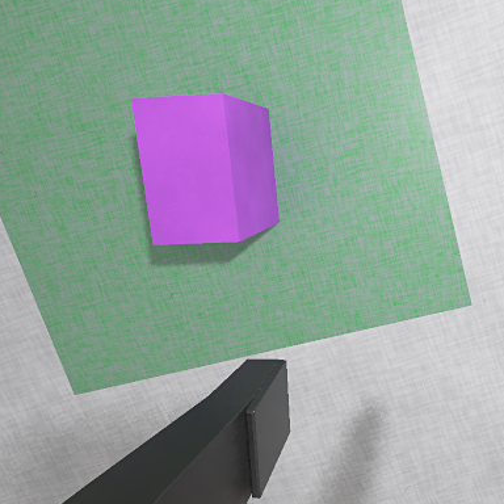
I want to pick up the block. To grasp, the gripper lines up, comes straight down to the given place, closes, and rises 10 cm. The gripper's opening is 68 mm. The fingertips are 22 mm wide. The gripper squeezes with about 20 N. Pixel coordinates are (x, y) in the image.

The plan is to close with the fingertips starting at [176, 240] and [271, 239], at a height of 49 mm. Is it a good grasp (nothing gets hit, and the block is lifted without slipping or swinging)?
Yes
